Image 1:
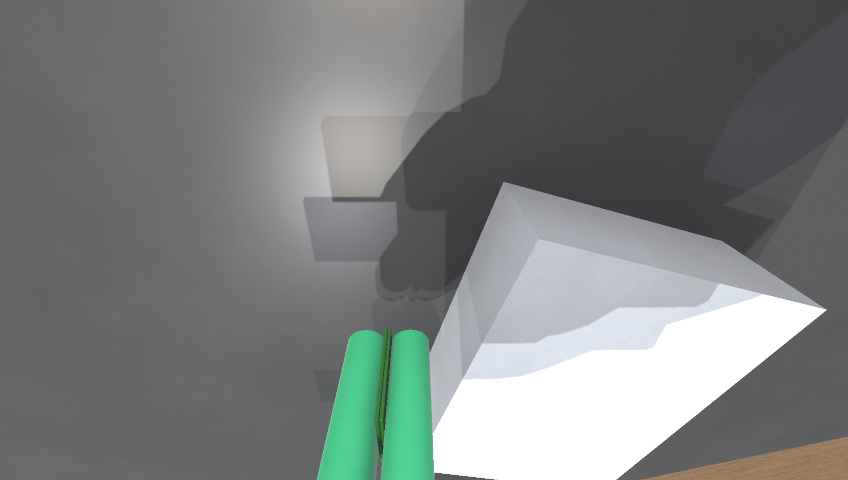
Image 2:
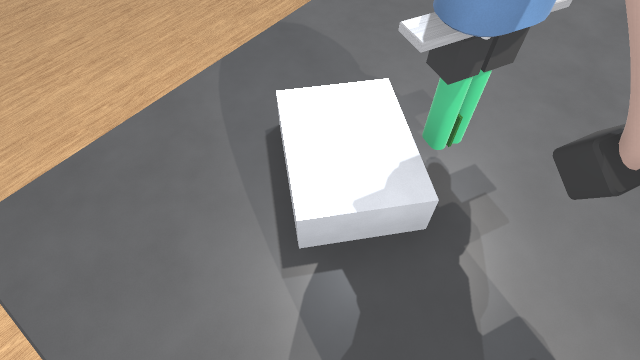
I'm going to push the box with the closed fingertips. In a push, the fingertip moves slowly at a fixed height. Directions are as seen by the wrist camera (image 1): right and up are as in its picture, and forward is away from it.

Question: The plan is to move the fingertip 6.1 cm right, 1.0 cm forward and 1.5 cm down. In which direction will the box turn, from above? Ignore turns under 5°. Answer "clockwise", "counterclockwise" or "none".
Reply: none

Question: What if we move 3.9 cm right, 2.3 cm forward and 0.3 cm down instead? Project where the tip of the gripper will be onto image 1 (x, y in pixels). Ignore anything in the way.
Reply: [488, 338]

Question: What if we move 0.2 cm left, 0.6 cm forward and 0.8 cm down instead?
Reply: [385, 365]

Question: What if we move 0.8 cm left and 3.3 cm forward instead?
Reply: [378, 324]
